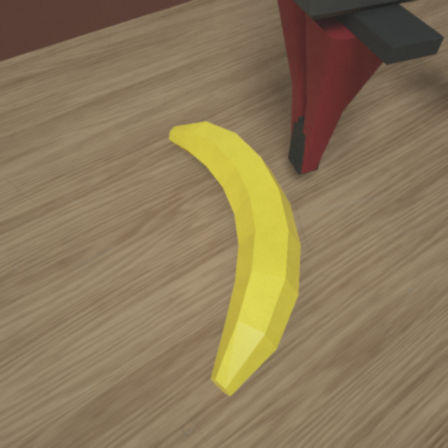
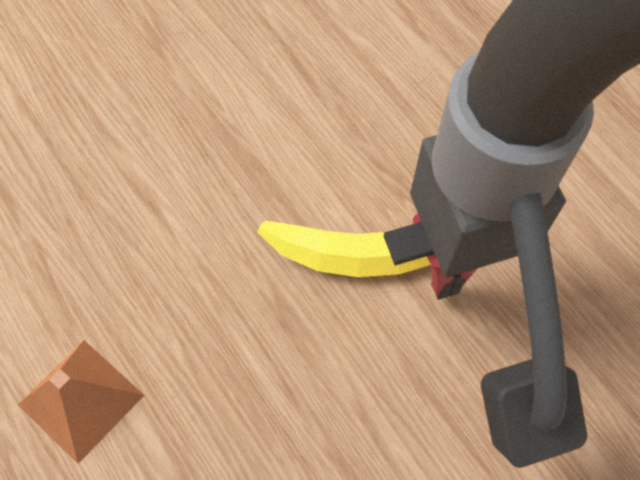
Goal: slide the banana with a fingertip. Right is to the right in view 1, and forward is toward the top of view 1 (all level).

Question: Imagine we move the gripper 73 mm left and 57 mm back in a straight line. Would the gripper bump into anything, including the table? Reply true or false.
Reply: true
